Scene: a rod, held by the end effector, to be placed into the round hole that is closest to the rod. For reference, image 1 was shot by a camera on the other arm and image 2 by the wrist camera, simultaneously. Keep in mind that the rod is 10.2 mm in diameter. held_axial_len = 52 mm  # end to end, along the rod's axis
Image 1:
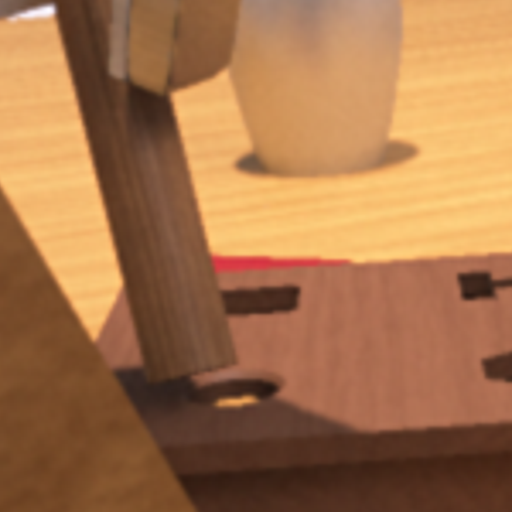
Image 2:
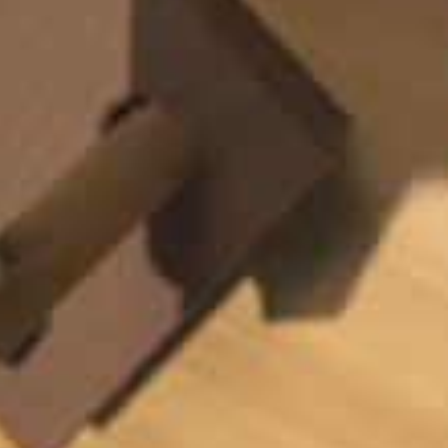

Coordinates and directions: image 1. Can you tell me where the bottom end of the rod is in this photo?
(193, 374)

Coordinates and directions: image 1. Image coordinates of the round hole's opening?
(233, 387)

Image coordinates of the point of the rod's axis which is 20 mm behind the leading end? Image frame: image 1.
(149, 198)

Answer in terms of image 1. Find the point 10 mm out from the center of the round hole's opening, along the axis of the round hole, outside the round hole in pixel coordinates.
(224, 303)

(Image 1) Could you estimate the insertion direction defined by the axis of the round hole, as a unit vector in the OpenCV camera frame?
[0.06, 0.93, 0.36]

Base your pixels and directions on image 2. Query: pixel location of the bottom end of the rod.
(160, 144)

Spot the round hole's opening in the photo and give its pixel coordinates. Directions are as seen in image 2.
(134, 144)

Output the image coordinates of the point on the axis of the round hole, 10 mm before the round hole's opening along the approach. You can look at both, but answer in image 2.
(86, 162)

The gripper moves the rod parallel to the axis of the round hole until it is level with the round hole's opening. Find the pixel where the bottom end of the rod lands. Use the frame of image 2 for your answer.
(175, 138)

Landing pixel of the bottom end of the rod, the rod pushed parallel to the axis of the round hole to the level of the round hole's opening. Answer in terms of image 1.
(197, 403)

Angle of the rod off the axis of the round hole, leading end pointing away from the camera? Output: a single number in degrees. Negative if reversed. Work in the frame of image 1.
-19.8

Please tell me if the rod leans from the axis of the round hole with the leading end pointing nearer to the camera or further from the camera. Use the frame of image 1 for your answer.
Nearer

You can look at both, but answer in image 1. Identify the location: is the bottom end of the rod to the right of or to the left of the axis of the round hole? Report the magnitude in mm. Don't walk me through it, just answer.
4.2 mm left

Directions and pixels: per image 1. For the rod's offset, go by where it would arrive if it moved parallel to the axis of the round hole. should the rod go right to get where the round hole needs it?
yes

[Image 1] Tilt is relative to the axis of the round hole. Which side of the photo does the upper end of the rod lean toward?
The left.

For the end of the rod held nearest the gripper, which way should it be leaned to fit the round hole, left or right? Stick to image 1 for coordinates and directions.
right

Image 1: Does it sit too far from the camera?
No.

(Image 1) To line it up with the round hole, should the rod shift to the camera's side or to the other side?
the other side

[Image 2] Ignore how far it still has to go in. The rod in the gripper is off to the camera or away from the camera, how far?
To the camera, 6.0 mm.
